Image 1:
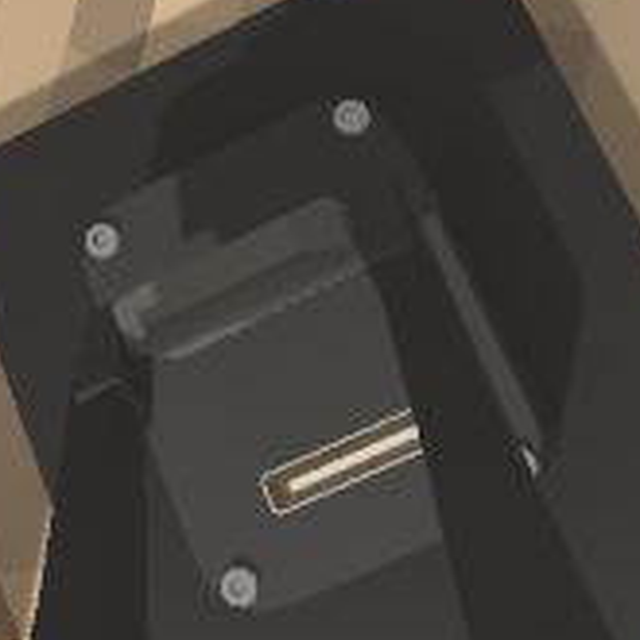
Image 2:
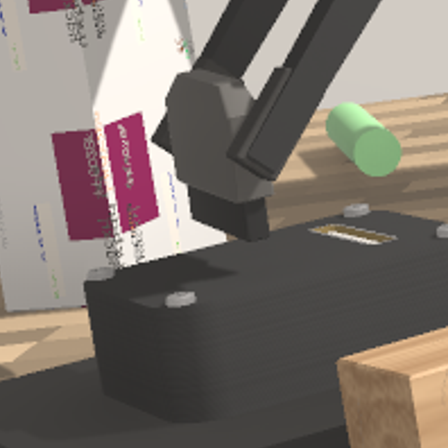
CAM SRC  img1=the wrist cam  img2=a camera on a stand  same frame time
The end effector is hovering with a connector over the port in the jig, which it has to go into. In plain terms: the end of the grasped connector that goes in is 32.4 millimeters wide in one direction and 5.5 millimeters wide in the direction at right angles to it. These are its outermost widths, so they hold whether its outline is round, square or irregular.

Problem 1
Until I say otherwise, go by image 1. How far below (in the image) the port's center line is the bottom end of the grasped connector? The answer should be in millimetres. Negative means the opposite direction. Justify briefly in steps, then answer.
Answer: Leading end at x=284, y=292, port at x=361, y=454
Gap along the axis ≈ 7.6 mm
Pushed straight in, it lands at x=295, y=297
Its miss has a component of 158.8 px up in the image
Scale that way ≈ 6.22 px/mm
Offset = 158.8 / 6.22 = 25.5 mm
Final answer: -25.5

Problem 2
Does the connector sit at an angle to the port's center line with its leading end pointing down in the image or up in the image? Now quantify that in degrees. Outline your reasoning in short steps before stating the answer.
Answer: Leading end at x=284, y=292
30 mm back along its center line: x=222, y=273
If it were straight, that would be at x=232, y=267
The difference has a component of 5.5 px down in the image
At about 7.03 px/mm, that's 5.5 / 7.03 = 0.8 mm
Its tail end leans asin(0.8 / 30) = 2° that way, so its leading end points up in the image
Final answer: Up, 2°

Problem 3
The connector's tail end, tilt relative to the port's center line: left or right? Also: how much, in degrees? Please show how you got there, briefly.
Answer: Leading end at x=284, y=292
30 mm back along its center line: x=222, y=273
If it were straight, that would be at x=232, y=267
The difference has a component of 10.8 px left
At about 6.83 px/mm, that's 10.8 / 6.83 = 1.6 mm
Its tail end leans asin(1.6 / 30) = 3° that way, so its leading end points right
Final answer: Left, 3°

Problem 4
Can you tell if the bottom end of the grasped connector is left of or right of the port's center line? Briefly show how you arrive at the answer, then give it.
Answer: Leading end at x=284, y=292, port at x=361, y=454
Gap along the axis ≈ 7.6 mm
Pushed straight in, it lands at x=295, y=297
Its miss has a component of 63.0 px left
Scale that way ≈ 6.06 px/mm
Offset = 63.0 / 6.06 = 10.4 mm
Final answer: Left

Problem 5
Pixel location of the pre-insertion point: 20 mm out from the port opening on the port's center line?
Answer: x=335, y=453

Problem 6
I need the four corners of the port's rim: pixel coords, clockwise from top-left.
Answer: x=262, y=478, x=447, y=395, x=463, y=430, x=276, y=513

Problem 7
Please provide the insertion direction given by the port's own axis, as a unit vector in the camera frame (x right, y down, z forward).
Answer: [0.30, 0.22, 0.93]

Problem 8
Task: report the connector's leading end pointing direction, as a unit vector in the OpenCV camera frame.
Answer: [0.35, 0.19, 0.92]

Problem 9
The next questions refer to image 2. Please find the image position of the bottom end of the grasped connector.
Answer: x=230, y=228

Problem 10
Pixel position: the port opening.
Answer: x=352, y=234

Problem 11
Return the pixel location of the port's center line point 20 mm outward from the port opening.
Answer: x=337, y=144

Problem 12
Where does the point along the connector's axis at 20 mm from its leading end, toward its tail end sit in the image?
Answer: x=217, y=137

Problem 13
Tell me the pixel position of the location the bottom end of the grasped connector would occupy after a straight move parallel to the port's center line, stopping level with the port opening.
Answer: x=236, y=263
